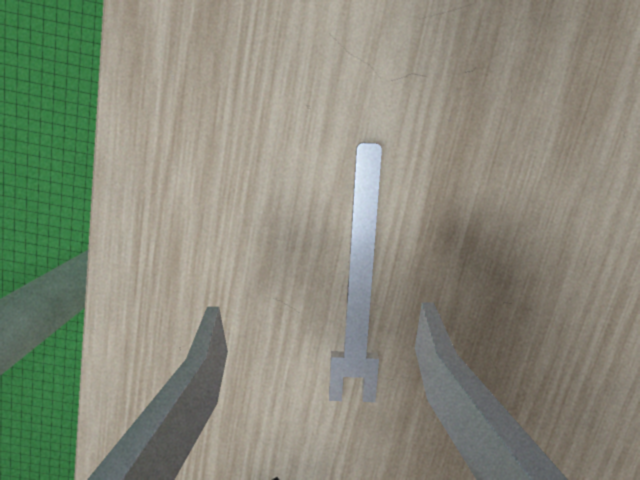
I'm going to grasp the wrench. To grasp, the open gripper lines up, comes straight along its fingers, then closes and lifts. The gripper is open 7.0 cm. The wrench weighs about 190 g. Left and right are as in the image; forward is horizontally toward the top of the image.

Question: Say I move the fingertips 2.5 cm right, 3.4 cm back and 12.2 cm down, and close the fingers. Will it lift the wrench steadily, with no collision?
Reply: Yes

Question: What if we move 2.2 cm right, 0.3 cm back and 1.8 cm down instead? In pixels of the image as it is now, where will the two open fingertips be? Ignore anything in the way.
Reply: [288, 316] and [463, 312]

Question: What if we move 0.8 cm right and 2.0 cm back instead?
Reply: [248, 378] and [436, 375]

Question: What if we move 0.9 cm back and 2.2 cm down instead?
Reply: [235, 325] and [405, 322]

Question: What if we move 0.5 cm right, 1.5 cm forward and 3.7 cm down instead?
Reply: [251, 260] and [413, 257]

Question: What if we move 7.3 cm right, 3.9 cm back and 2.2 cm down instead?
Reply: [409, 388] and [571, 385]

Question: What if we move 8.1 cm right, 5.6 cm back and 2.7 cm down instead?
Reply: [422, 415] and [577, 412]

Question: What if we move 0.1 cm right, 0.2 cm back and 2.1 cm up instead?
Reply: [214, 366] and [436, 361]

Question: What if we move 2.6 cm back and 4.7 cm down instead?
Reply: [246, 335] and [393, 332]
